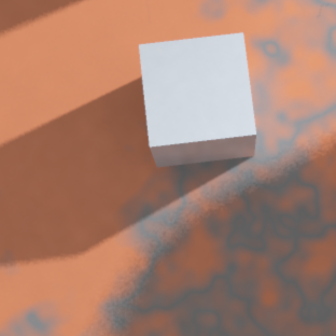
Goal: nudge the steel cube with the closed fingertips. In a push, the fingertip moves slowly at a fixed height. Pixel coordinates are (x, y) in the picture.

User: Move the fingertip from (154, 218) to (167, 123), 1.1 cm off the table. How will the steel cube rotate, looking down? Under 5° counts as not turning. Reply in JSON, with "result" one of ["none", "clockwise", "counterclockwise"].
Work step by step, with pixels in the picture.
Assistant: In the picture, it goes mostly up.
The center of mass is at (198, 102).
The push's line passes left of the center of mass.
Pushing up, left of the center of mass, turns it clockwise.
Answer: {"result": "clockwise"}
